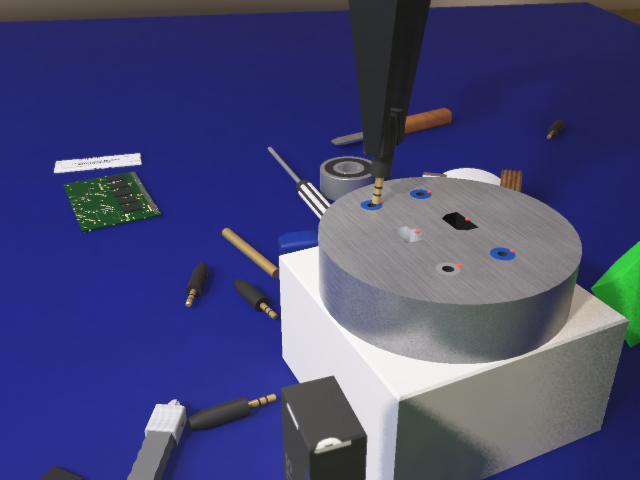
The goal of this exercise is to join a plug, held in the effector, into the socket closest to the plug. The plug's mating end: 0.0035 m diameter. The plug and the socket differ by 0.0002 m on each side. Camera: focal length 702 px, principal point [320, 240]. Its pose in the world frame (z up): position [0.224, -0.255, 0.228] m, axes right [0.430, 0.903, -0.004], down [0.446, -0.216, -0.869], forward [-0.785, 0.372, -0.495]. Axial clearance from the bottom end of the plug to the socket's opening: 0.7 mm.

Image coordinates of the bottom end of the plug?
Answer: [375, 203]
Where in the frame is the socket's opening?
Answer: [371, 205]
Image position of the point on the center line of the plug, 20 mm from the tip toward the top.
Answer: [382, 161]
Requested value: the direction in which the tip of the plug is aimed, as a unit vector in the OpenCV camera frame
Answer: [-0.10, 0.88, 0.46]
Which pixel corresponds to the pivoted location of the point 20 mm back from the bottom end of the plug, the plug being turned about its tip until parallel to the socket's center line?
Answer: [377, 161]
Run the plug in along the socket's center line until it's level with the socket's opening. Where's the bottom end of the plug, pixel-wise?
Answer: [375, 205]
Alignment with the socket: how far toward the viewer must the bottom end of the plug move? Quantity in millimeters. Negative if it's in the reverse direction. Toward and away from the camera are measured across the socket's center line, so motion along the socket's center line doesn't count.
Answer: 0.3
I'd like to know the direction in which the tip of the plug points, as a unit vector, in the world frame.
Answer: [-0.02, -0.11, -0.99]
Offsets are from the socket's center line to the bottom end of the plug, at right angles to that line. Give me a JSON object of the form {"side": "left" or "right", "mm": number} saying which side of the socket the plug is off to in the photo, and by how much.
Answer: {"side": "right", "mm": 1.8}
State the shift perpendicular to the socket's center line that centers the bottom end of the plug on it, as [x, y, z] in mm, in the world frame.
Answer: [-0.6, -1.7, 0.0]
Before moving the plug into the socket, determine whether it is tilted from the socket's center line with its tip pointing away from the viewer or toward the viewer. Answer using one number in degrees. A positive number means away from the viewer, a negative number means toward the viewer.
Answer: -2
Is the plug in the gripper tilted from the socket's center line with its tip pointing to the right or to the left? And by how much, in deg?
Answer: left, 6°
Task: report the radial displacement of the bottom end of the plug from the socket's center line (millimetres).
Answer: 1.8 mm
